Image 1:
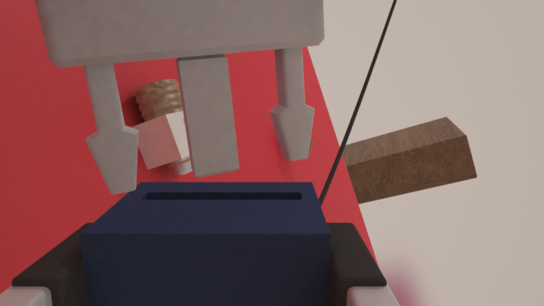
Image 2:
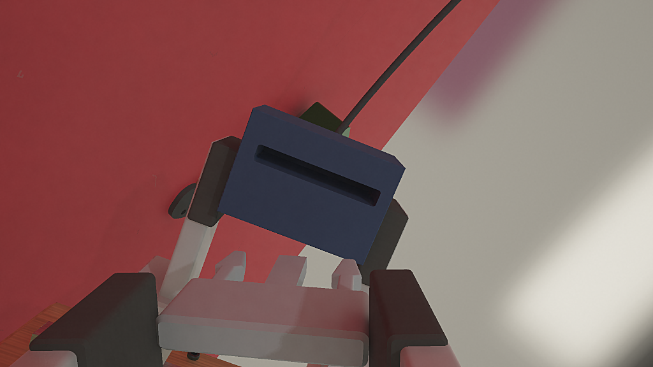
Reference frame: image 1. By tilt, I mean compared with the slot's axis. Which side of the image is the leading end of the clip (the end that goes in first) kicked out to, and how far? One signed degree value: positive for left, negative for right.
-5.0°

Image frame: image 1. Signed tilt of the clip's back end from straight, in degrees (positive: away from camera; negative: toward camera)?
-2.5°

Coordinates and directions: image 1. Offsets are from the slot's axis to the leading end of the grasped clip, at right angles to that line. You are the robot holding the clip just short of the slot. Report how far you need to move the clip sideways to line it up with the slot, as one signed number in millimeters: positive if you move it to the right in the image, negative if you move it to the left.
+1 mm

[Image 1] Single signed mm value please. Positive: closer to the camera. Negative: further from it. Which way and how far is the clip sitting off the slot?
22
